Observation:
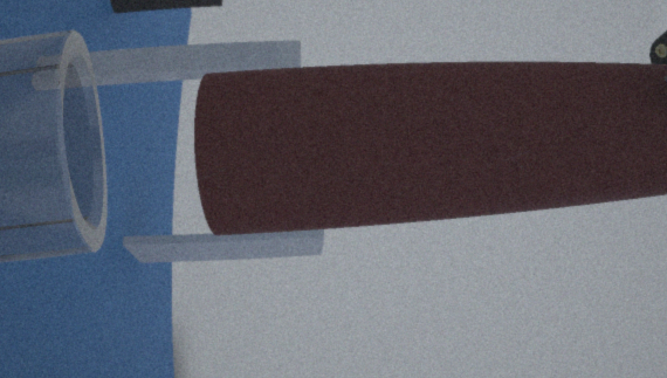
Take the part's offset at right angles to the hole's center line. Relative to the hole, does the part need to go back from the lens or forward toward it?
Back from the lens, 9.0 mm.

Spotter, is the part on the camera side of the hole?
Yes

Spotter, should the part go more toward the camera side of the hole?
No

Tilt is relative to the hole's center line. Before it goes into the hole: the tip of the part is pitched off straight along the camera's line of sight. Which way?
Away from the lens

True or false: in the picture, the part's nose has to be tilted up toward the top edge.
False

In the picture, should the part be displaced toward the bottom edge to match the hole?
No

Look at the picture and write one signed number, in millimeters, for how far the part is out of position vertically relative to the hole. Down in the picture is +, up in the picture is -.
+5.5 mm
